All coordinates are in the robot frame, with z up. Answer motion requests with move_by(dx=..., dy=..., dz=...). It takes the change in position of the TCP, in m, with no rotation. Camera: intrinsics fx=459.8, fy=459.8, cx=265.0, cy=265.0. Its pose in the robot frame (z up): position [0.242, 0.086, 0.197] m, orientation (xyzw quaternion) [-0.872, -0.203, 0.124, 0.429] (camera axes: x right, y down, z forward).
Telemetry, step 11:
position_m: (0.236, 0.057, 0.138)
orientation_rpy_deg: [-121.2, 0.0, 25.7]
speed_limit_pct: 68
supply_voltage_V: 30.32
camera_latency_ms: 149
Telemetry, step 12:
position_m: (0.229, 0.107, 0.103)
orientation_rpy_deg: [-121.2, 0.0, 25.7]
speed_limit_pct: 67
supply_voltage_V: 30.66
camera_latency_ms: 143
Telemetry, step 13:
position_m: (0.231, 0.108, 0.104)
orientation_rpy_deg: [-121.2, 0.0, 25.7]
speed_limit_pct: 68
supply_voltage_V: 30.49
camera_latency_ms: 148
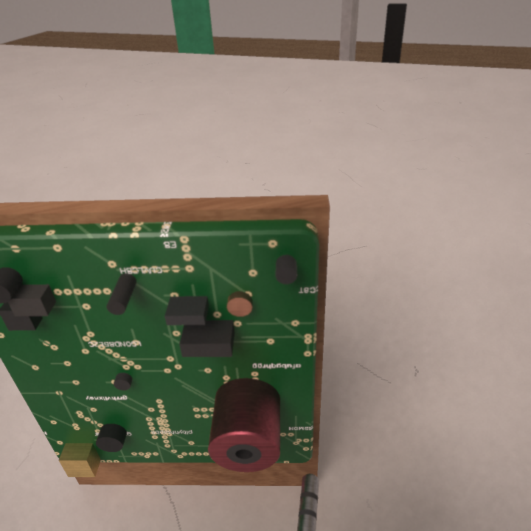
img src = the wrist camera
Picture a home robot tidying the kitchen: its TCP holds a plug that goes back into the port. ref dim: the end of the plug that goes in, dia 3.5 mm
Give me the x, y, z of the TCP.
(0.231, 0.108, 0.104)
